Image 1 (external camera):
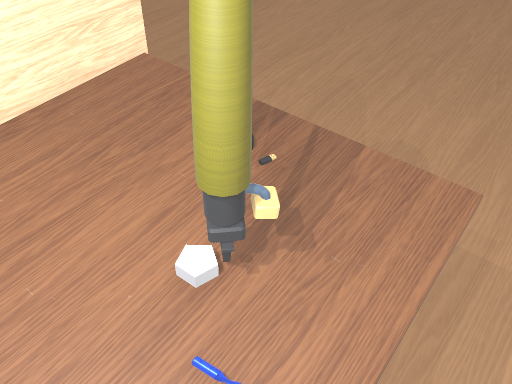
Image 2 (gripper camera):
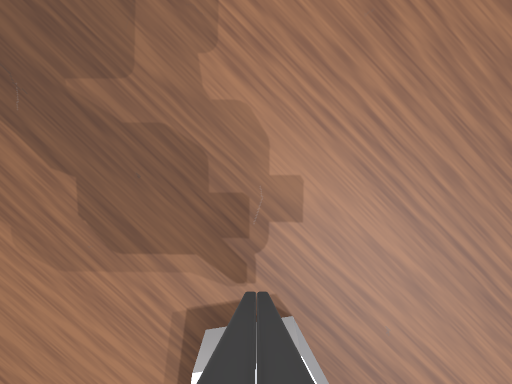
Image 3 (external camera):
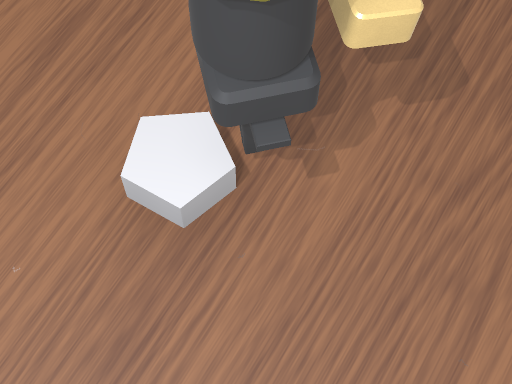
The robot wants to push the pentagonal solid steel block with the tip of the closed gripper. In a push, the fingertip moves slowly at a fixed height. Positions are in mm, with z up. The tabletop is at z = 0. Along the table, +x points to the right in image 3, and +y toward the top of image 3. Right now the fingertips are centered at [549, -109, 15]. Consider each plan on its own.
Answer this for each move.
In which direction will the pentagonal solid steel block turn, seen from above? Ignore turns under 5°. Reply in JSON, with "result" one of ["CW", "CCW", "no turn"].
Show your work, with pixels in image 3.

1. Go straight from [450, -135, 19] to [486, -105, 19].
Center of mass: [179, 166]
Path: [78, 182] to [145, 137]
Looking along the push, its line passes 25 mm left of the center of mass.
Pushing on the left turns it clockwise.
Answer: {"result": "CW"}

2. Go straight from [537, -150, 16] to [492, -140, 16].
Center of mass: [179, 166]
Path: [232, 208] to [153, 192]
Looking along the push, its line passes 21 mm left of the center of mass.
Pushing on the left turns it clockwise.
Answer: {"result": "CW"}

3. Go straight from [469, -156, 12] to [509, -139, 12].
Center of mass: [179, 166]
Path: [111, 221] to [183, 194]
Looking along the push, its line passes 18 mm right of the center of mass.
Pushing on the right turns it counterclockwise.
Answer: {"result": "CCW"}

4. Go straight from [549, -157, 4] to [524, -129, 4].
Center of mass: [179, 166]
Path: [252, 228] to [211, 185]
Looking along the push, its line passes 8 mm right of the center of mass.
Pushing on the right turns it counterclockwise.
Answer: {"result": "CCW"}

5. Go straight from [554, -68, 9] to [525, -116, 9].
Center of mass: [179, 166]
Path: [261, 94] to [212, 162]
Looking along the push, its line passes 14 mm left of the center of mass.
Pushing on the left turns it clockwise.
Answer: {"result": "CW"}

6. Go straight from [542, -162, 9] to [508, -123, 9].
Center of mass: [179, 166]
Path: [241, 232] to [183, 172]
Looking along the push, its line passes 1 mm right of the center of mass.
That leaves almost no lever to turn it.
Answer: {"result": "no turn"}
